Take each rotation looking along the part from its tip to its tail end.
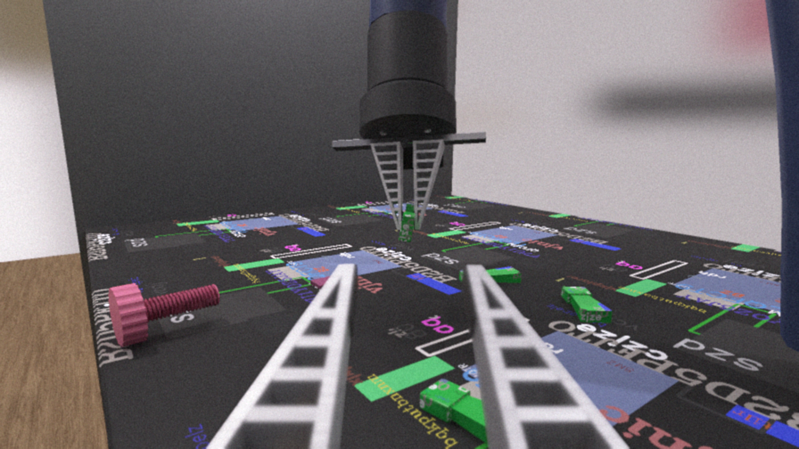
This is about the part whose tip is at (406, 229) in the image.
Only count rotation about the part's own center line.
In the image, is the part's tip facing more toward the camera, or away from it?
toward
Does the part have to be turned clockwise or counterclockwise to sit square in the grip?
counterclockwise
